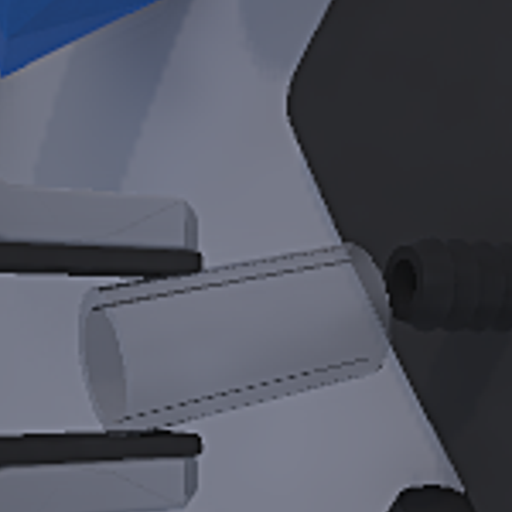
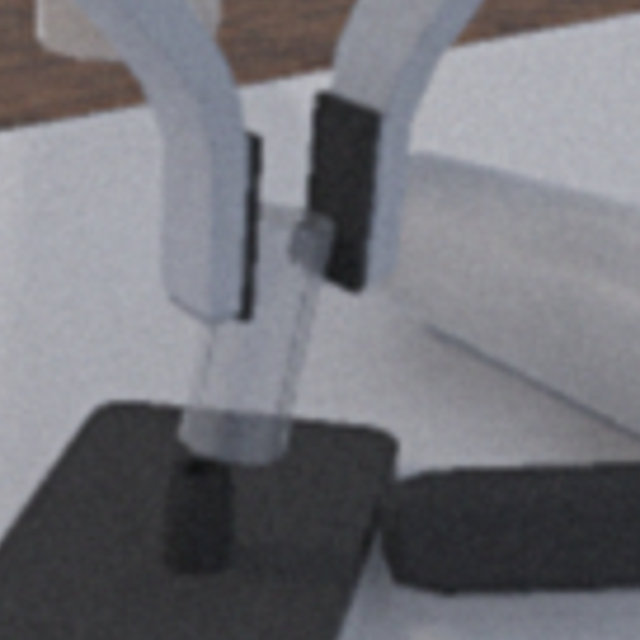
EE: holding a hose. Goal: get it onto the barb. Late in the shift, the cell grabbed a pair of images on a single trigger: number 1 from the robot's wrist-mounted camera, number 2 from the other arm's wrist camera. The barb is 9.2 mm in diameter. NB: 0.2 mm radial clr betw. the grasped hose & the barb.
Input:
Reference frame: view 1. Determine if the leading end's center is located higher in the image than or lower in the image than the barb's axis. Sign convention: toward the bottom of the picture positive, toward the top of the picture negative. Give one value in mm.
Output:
2.7
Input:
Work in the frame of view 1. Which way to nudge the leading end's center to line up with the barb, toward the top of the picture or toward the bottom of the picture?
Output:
Up
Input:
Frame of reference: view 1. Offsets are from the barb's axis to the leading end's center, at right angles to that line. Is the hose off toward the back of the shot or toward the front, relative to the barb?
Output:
Toward the back
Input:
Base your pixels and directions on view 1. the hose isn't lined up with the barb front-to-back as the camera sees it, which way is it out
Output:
back, away from the camera
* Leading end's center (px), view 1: (357, 309)
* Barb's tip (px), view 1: (403, 282)
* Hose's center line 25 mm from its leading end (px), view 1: (122, 360)
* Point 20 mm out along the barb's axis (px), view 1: (218, 274)
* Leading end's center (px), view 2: (231, 445)
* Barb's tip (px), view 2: (200, 469)
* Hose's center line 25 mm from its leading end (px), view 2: (275, 232)
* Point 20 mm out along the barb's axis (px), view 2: (206, 309)
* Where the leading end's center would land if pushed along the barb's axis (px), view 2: (230, 472)
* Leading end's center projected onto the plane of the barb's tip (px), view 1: (387, 310)
